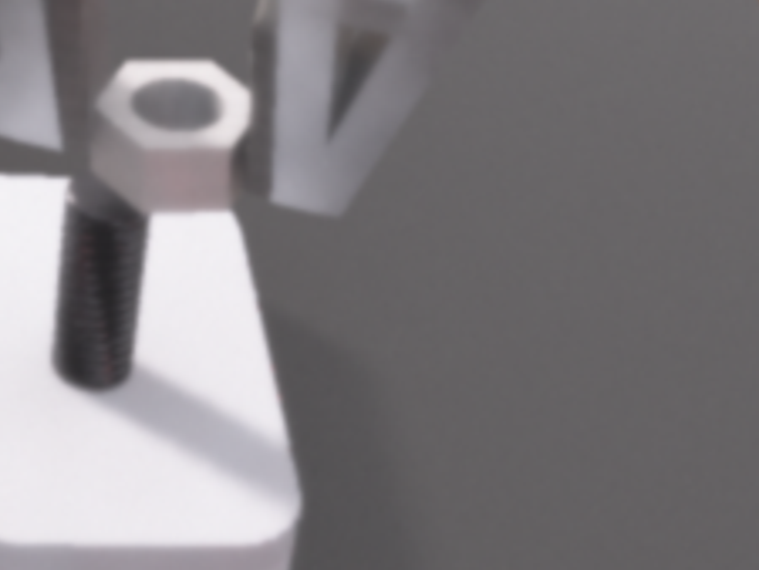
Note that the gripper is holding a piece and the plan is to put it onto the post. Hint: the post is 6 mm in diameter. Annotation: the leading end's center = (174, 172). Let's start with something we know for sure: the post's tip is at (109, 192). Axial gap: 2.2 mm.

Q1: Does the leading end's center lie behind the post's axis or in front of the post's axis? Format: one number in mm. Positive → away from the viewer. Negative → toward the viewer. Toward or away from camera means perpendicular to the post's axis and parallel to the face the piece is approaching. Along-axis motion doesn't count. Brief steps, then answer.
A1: Leading end at (174, 172), post at (109, 192)
Gap along the axis ≈ 2.2 mm
Pushed straight on, it lands at (171, 200)
Its miss has a component of 0.8 px away from the viewer
Scale that way ≈ 8.85 px/mm
Offset = 0.8 / 8.85 = 0.1 mm
Final answer: 0.1

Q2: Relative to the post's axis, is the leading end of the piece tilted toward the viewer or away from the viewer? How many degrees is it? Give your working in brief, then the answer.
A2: Leading end at (174, 172)
10 mm back along its center line: (181, 35)
If it were straight, that would be at (192, 37)
The difference has a component of 0.2 px away from the viewer
At about 8.72 px/mm, that's 0.2 / 8.72 = 0.0 mm
Its upper end leans asin(0.0 / 10) = 0° that way
Final answer: 0 deg
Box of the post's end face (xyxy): [66, 166, 152, 218]
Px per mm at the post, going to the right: 15.2
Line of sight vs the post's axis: 55 deg
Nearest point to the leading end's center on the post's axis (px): (112, 164)
